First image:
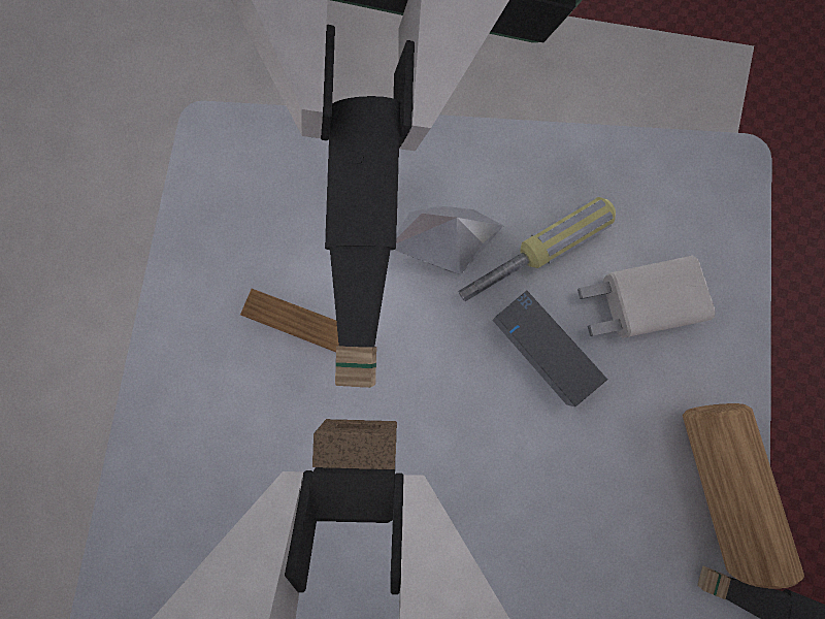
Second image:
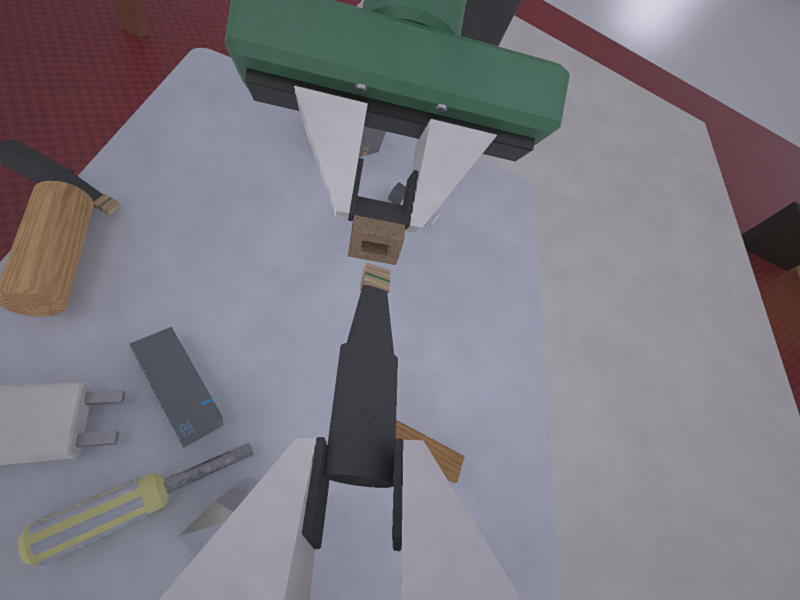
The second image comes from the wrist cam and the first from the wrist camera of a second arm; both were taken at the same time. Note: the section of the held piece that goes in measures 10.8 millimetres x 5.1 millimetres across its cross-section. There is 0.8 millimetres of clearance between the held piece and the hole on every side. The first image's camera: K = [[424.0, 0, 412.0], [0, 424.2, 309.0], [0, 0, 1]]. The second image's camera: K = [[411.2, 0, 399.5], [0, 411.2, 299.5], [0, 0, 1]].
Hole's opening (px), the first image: (358, 425)
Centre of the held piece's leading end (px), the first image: (355, 385)
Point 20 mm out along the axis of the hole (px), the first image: (361, 355)
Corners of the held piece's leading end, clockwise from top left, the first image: (335, 385), (341, 383), (374, 385), (369, 387)
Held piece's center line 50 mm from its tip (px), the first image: (361, 214)
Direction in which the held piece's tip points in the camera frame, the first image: [-0.03, 1.00, -0.04]
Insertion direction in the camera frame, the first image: [-0.03, 1.00, -0.04]
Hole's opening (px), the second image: (375, 248)
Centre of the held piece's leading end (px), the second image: (376, 270)
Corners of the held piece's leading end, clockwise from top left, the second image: (367, 262), (389, 270), (385, 277), (362, 269)
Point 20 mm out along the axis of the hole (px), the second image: (371, 283)
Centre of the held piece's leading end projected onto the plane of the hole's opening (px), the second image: (377, 251)
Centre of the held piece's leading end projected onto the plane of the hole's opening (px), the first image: (353, 424)
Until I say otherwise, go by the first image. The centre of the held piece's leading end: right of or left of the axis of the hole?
Left
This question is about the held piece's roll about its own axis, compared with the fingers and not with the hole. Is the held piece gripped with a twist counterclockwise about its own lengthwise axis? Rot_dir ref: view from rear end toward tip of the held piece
No
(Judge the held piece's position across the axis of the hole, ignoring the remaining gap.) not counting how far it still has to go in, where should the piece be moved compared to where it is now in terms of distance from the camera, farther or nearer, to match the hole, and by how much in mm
nearer, 1 mm
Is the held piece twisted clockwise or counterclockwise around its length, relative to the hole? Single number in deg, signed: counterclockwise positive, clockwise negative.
-13
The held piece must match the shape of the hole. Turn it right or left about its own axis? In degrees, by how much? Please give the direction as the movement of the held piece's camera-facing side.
Right, 13°
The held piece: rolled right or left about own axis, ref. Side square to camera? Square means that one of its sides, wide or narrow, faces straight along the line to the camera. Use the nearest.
Left
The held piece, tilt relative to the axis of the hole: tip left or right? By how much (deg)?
0°
